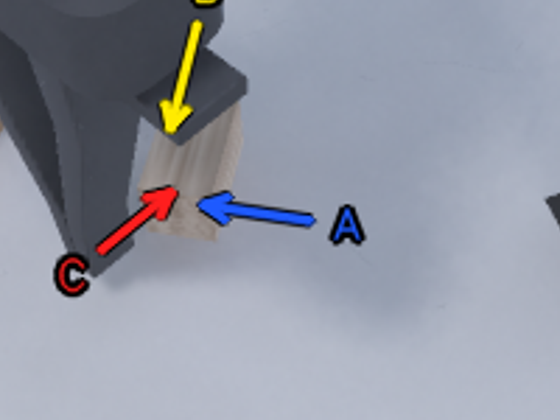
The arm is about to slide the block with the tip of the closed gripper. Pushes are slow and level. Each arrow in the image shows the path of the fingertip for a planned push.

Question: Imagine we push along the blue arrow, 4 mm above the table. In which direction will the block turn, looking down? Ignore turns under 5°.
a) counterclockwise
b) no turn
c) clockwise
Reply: c
